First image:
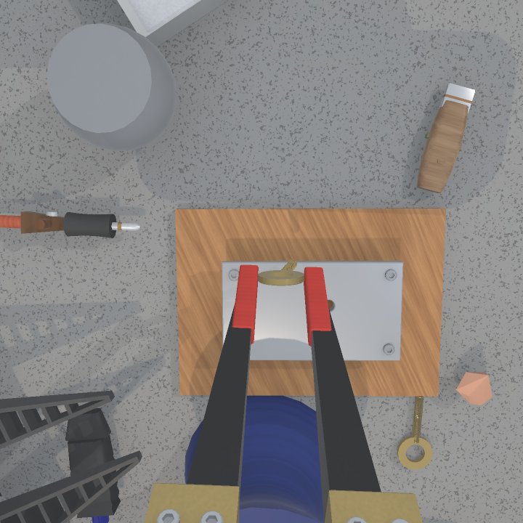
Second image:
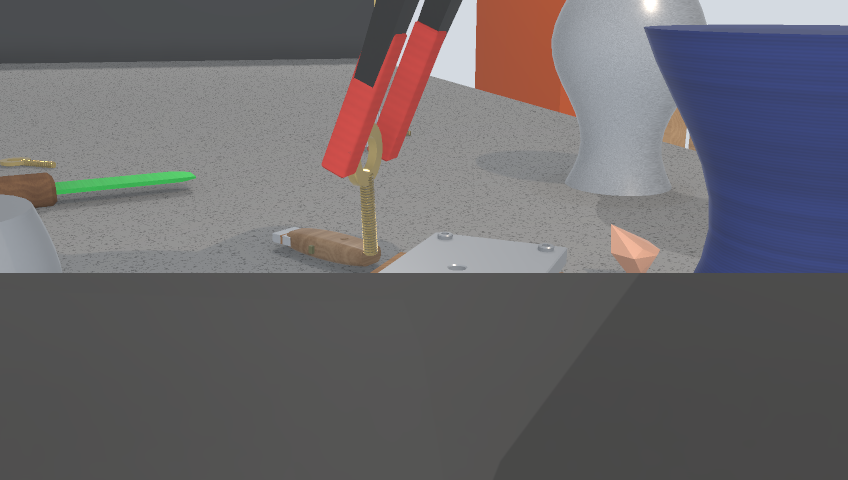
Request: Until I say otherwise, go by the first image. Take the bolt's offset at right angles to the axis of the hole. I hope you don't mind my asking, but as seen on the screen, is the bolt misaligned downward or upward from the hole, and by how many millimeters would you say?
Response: Upward, 20 mm
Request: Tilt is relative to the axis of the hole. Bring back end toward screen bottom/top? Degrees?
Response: Toward screen top, 3°
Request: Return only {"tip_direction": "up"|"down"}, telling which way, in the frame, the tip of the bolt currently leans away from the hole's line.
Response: {"tip_direction": "up"}
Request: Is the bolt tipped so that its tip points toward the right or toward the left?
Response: Its tip points toward the right.
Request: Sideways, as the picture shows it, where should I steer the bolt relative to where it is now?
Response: Further right
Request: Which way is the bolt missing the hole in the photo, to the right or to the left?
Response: It's missing it to the left.
